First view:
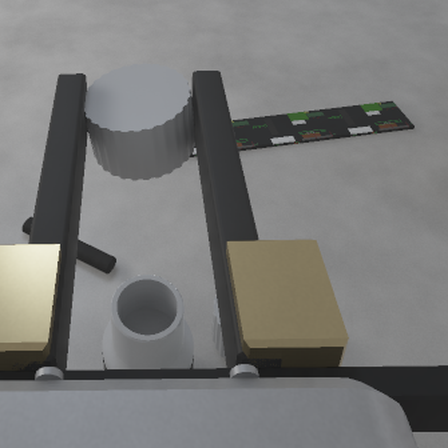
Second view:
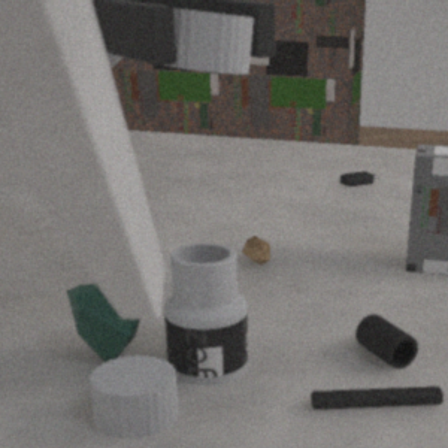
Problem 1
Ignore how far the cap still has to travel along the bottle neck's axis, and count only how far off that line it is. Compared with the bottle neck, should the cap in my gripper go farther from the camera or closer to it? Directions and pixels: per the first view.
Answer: It should go closer to the camera.
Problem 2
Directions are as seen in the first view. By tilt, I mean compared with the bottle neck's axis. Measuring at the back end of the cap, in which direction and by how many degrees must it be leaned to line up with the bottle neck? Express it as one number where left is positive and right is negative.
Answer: -7°
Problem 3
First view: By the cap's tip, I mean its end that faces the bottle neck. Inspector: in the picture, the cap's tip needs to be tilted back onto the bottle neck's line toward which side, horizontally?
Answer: Left
